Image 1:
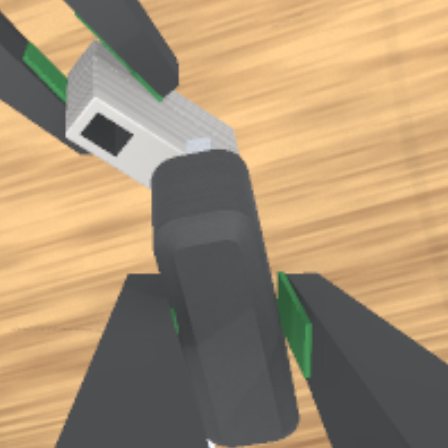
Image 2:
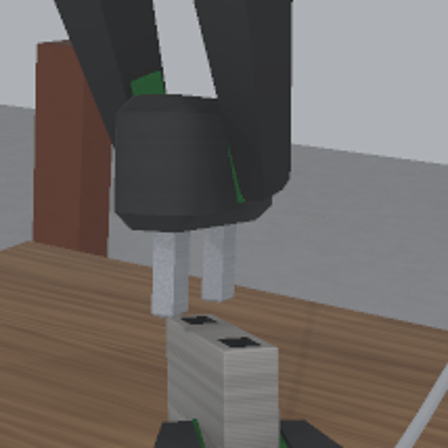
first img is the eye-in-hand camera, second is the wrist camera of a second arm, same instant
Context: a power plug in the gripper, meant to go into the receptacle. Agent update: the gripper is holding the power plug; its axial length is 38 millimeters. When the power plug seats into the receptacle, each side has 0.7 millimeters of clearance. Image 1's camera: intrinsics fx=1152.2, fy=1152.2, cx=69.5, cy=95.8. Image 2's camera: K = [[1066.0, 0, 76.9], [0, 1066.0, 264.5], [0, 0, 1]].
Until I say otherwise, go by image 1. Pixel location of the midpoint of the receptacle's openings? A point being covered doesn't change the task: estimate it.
(158, 166)
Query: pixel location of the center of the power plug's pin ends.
(214, 205)
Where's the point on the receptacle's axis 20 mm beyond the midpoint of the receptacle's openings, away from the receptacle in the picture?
(164, 229)
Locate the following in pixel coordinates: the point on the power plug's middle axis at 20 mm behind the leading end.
(222, 275)
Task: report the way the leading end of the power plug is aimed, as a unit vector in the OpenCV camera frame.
[0.05, -0.47, 0.88]
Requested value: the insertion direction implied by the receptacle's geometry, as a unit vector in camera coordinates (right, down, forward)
[0.02, -0.44, 0.90]
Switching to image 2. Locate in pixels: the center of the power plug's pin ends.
(195, 307)
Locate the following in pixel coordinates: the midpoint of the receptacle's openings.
(217, 330)
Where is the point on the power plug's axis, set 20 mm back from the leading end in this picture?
(198, 198)
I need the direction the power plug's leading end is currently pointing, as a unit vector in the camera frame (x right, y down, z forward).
[-0.02, 0.99, 0.11]
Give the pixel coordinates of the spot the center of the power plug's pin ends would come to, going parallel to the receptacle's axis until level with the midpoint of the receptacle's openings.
(195, 319)
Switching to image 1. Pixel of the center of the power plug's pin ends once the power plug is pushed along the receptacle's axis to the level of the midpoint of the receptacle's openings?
(212, 198)
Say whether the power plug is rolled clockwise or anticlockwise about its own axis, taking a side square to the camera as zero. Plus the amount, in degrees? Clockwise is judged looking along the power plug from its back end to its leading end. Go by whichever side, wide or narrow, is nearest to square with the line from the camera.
anticlockwise, 5.7°
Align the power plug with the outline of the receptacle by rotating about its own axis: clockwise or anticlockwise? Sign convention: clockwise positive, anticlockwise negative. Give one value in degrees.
-40.9
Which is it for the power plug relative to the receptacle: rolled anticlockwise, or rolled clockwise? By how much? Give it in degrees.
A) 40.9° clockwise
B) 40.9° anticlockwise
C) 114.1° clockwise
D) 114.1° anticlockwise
A
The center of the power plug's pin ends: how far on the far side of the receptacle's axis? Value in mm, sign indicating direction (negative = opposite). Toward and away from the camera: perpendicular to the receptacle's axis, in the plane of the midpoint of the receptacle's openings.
+8
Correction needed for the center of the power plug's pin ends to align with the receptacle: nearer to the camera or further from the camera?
nearer
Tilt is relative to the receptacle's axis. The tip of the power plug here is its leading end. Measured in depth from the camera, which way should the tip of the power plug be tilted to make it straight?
Away from the camera
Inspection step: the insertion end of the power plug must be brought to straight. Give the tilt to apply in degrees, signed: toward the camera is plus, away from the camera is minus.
-1.9°
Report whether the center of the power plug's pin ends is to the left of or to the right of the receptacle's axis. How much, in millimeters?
right, 9 mm
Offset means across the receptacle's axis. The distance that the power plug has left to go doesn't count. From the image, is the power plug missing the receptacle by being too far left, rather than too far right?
No
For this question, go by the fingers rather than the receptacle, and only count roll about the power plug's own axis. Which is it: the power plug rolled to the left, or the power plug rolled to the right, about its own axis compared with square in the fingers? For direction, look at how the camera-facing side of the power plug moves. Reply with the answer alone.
left
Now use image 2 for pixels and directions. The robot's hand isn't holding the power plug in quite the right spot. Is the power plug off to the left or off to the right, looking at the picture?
It's off to the left.
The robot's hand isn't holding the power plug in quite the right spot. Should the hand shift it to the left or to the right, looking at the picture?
It should shift it to the right.
